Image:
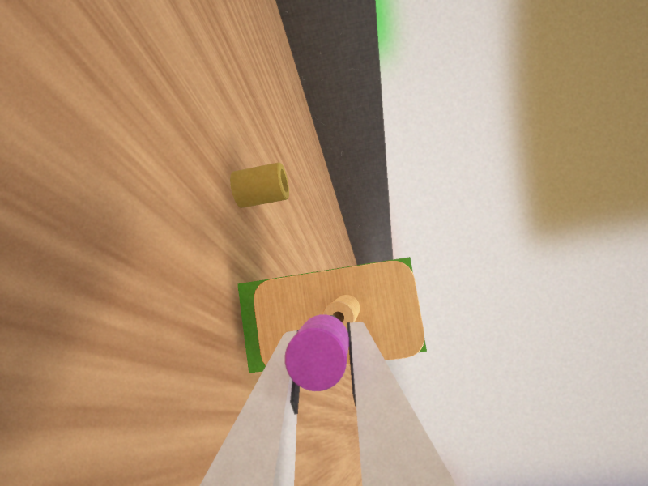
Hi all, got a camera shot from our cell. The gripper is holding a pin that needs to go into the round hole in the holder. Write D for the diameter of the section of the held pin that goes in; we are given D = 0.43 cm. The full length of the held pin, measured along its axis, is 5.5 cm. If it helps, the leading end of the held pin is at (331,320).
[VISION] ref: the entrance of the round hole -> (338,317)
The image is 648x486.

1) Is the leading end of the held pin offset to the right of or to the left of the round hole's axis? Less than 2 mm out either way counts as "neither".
neither
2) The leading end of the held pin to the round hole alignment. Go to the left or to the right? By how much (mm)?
Right, 1.5 mm
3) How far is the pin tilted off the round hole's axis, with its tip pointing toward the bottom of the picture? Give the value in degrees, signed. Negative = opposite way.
-2
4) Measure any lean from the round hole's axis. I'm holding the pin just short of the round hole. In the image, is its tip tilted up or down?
Up
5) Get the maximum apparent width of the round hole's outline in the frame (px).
13 px
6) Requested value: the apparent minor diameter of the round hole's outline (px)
12 px
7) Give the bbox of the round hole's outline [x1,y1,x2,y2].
[331, 311, 344, 324]
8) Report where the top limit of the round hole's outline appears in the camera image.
(338,311)
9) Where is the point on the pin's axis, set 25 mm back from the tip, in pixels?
(326,334)
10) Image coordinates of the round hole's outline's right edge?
(344,317)
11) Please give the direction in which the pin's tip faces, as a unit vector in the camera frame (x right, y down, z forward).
[0.09, 0.04, 0.99]
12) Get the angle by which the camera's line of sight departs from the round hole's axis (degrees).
10°
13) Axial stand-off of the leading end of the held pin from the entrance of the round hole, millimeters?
Hard to tell when looking along the axis: about 0 to 13 mm. A side view would help.
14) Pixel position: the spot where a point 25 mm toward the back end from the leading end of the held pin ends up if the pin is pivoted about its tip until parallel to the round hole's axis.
(321,331)
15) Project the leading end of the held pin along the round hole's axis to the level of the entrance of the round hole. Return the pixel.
(334,317)
